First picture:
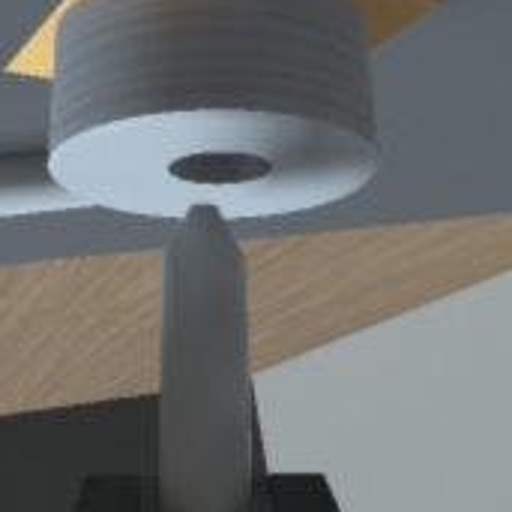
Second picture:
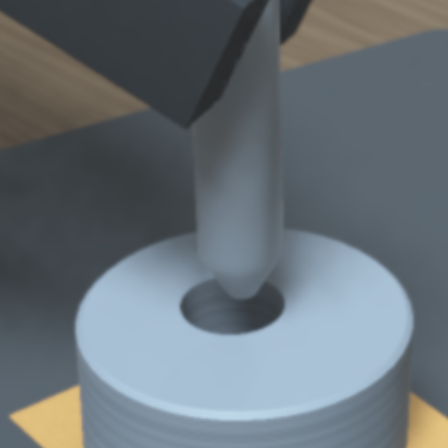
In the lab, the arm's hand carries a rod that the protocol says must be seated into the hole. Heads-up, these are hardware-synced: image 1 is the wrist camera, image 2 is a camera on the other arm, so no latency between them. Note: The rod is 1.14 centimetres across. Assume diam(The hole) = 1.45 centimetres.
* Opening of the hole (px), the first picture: (219, 168)
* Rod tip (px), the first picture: (203, 207)
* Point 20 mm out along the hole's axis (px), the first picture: (223, 319)
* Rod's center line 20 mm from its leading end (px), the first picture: (204, 360)
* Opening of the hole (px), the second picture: (232, 304)
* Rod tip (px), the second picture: (242, 290)
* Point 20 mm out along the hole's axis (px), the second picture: (230, 181)
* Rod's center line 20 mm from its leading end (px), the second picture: (238, 165)
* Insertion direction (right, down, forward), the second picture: [-0.07, 0.87, 0.48]
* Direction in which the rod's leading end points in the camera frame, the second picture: [-0.05, 0.87, 0.49]
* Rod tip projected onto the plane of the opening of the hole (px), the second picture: (242, 318)
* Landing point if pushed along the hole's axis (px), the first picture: (203, 174)
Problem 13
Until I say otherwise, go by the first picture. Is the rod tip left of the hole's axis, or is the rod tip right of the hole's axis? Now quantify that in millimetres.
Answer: 2.3 mm left
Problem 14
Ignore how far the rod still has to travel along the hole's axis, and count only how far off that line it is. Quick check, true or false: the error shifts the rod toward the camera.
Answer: False
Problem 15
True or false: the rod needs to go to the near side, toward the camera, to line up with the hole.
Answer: True
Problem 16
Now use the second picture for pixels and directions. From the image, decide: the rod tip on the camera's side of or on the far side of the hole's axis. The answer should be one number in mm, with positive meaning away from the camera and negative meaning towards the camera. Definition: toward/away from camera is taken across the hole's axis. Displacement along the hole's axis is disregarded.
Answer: -3.3
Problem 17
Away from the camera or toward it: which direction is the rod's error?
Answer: Toward the camera.
